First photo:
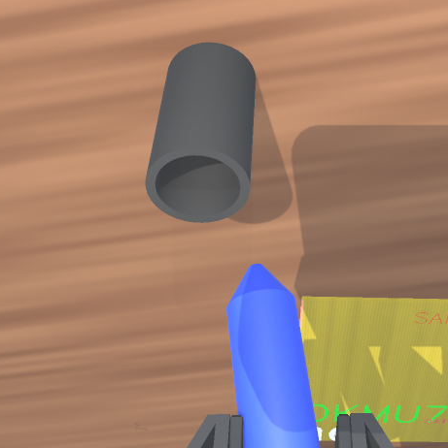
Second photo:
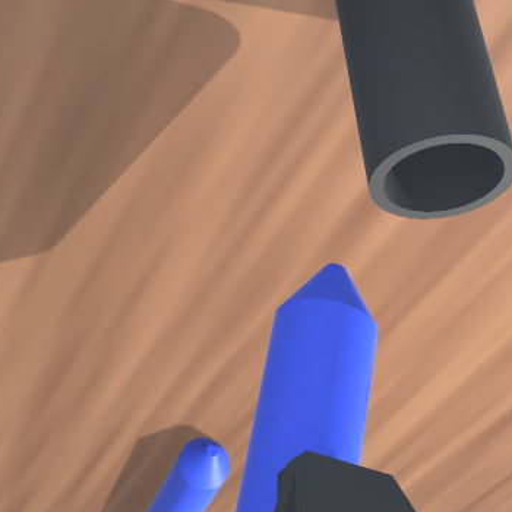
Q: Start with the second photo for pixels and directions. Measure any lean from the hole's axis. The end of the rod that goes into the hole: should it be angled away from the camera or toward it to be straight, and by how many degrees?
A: Toward the camera, 3°
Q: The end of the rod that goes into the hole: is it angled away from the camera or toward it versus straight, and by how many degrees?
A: Away from the camera, 3°
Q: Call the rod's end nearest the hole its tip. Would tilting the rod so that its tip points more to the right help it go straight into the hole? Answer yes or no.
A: no
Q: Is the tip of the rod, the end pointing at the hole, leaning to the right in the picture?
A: Yes
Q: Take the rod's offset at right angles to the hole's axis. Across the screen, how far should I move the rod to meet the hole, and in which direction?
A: 11.4 mm to the right
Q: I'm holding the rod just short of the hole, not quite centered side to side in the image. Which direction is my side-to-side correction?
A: Rightward.
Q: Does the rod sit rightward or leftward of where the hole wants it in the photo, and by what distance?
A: Leftward, 11.4 mm
